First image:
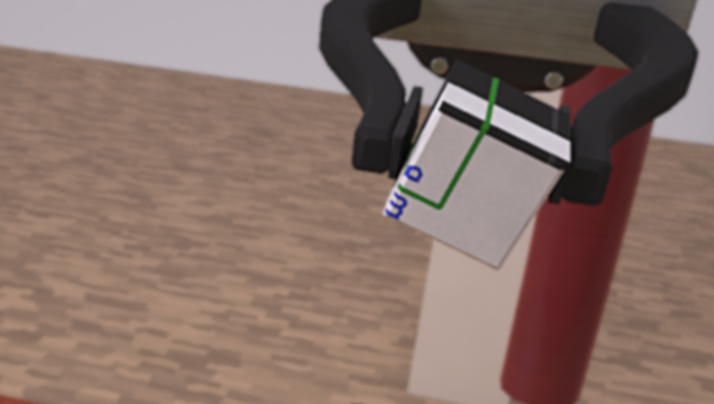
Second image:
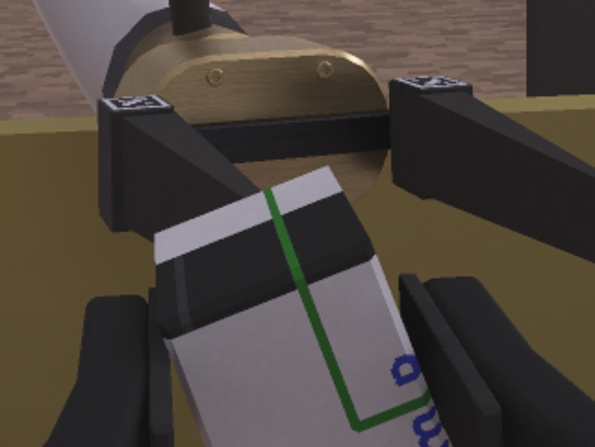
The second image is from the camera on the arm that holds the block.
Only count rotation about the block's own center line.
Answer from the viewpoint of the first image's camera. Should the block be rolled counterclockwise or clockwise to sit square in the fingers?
Counterclockwise
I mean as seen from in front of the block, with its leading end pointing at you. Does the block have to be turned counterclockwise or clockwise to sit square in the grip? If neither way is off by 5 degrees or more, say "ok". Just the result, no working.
Counterclockwise
